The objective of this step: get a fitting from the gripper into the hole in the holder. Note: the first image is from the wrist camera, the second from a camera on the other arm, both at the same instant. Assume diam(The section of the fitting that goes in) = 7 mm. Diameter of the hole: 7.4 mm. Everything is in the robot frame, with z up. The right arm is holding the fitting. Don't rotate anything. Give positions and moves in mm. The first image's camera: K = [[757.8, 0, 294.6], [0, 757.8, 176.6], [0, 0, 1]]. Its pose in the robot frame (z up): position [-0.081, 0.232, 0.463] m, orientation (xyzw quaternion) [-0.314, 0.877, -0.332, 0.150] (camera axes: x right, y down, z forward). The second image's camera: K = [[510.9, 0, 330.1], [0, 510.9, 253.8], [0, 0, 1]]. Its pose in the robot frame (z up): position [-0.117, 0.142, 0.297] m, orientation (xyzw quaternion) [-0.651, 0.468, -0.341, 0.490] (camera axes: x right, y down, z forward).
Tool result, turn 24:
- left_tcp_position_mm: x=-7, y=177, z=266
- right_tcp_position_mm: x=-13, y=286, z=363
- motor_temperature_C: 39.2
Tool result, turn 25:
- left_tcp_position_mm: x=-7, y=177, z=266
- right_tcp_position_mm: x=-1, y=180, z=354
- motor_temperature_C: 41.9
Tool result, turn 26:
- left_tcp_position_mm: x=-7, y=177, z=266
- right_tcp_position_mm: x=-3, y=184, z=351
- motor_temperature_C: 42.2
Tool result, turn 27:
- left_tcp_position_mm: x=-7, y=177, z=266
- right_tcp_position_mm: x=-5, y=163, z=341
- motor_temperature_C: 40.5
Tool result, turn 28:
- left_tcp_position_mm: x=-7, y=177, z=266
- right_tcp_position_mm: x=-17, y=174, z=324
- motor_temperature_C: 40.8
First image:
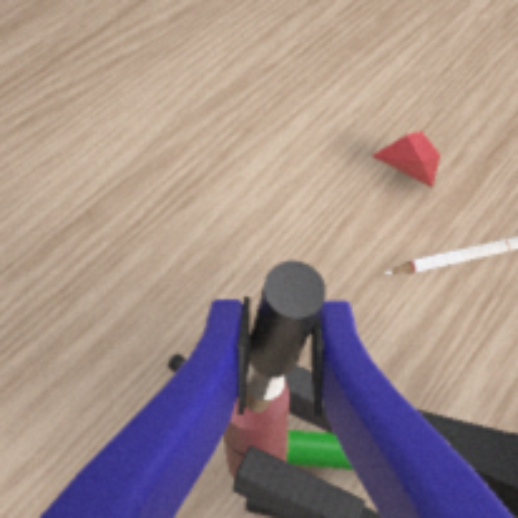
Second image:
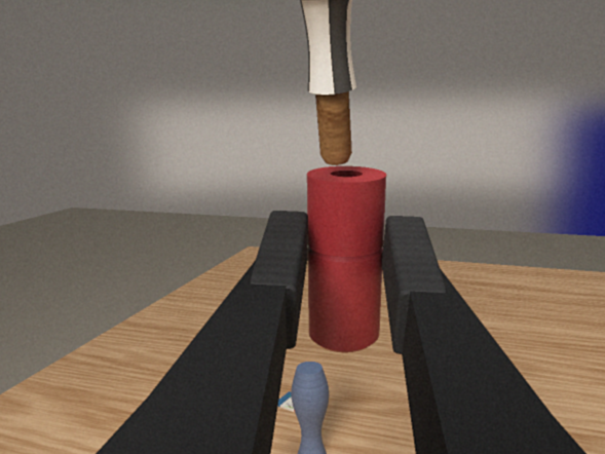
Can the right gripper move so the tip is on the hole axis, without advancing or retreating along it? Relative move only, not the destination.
x=2, y=-2, z=0

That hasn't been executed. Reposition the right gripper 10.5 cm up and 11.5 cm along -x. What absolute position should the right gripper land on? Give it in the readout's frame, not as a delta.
x=-132, y=174, z=429
